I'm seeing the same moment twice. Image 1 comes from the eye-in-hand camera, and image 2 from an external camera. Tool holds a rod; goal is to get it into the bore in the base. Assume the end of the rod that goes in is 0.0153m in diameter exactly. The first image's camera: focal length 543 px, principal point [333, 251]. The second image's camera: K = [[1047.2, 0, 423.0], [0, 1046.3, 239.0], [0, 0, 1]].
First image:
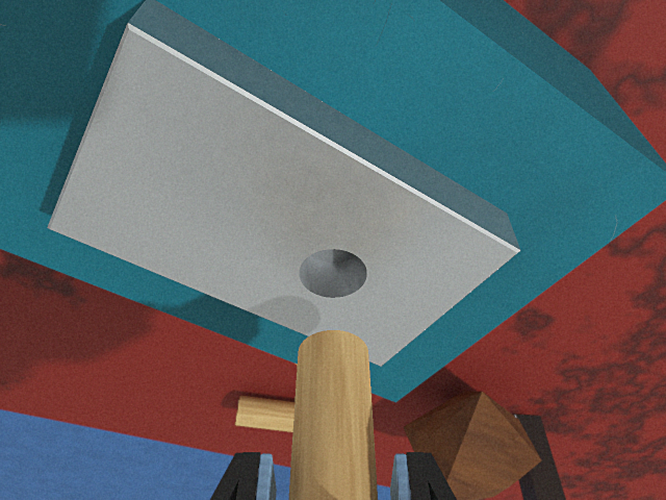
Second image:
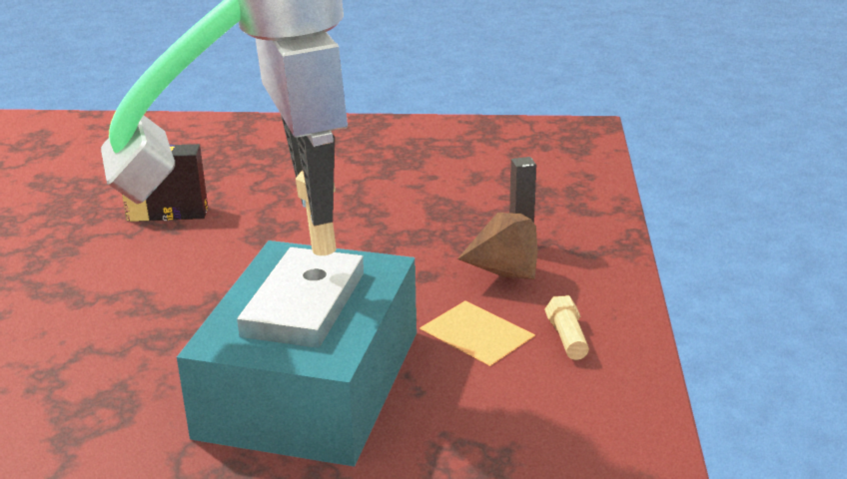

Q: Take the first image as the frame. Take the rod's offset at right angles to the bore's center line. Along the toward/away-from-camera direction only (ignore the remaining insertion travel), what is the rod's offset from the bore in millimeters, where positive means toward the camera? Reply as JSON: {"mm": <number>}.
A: {"mm": -7}
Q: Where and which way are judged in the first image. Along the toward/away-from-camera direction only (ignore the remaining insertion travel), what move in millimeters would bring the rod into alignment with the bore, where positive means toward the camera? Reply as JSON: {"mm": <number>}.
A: {"mm": 7}
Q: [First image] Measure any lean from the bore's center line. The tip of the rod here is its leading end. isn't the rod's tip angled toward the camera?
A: no
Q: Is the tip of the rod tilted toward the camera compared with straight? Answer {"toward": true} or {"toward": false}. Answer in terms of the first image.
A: {"toward": false}
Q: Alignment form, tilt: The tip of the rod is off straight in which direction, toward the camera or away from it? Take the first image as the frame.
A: The tip is off straight by 3° away from the camera.
